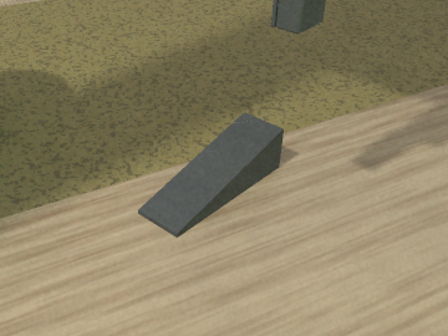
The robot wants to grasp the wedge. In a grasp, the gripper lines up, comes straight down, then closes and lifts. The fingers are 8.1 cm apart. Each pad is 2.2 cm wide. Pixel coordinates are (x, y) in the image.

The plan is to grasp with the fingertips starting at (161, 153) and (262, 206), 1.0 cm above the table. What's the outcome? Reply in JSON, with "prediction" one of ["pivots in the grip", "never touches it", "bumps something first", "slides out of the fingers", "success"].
{"prediction": "success"}
